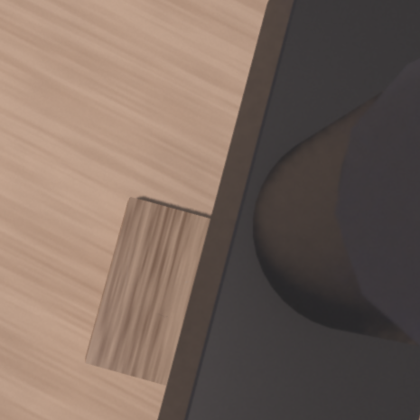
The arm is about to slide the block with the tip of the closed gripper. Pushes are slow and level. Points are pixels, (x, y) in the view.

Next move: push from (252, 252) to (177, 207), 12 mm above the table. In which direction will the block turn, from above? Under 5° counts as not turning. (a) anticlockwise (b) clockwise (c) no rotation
a
